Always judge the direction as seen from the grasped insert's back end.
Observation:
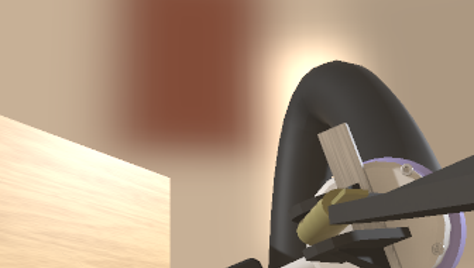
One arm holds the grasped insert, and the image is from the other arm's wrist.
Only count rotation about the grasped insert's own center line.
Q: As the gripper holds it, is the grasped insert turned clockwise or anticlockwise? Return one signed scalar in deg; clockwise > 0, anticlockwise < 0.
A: -18
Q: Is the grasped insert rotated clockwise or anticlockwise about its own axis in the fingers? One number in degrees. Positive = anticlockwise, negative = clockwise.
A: 18
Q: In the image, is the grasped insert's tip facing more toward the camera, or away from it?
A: Toward
